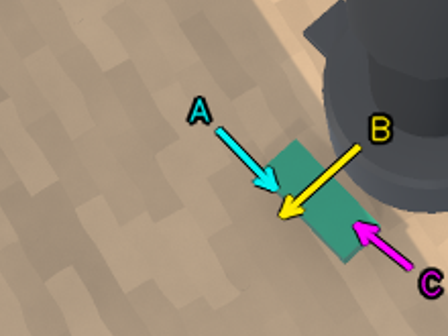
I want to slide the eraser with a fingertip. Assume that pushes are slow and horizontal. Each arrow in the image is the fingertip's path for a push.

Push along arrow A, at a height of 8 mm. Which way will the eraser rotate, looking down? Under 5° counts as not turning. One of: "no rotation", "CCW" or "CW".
CCW
